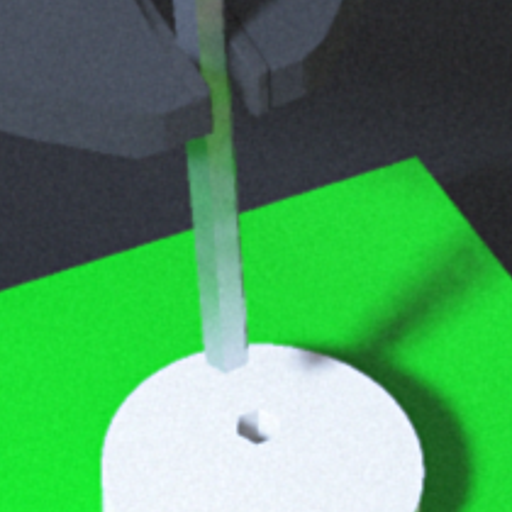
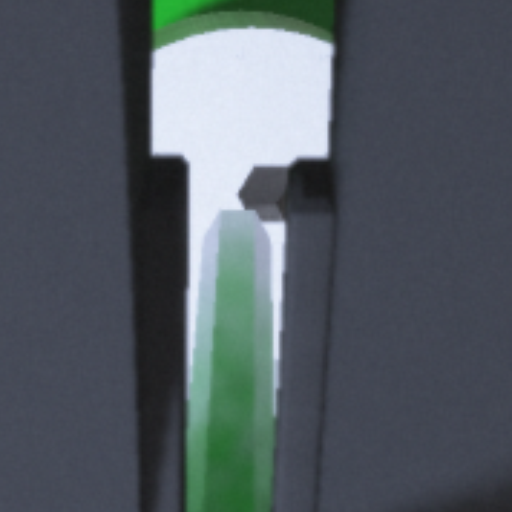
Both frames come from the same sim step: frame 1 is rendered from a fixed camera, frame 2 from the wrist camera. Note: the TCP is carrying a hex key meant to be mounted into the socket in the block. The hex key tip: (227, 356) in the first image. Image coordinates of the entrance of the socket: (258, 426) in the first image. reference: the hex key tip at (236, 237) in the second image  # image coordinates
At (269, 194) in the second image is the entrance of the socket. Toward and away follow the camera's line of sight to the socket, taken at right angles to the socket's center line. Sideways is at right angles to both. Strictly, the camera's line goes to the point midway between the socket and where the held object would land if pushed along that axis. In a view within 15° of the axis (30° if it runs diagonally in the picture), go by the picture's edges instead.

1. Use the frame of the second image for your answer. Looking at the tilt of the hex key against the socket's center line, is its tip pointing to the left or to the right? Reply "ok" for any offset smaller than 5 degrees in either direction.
Right

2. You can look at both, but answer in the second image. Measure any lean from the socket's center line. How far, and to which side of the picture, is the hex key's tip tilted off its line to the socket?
7° to the right

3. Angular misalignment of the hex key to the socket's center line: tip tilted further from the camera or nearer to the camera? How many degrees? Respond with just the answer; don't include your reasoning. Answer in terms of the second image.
Nearer, 1 degree

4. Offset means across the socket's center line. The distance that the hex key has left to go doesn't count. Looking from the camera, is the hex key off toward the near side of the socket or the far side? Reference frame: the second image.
Near side

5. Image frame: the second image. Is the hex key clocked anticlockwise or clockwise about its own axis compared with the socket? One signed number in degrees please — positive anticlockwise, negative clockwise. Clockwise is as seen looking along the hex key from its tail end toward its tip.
0

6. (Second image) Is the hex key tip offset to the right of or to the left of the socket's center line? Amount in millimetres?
Left, 2.8 mm
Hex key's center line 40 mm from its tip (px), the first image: (201, 33)
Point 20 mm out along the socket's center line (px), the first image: (264, 267)
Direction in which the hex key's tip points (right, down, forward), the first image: [0.09, 0.65, 0.75]
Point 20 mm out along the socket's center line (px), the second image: (311, 291)
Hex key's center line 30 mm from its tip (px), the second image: (229, 485)
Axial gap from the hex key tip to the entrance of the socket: 10.3 mm
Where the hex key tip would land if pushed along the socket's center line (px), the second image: (222, 192)
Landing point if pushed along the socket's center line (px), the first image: (225, 436)
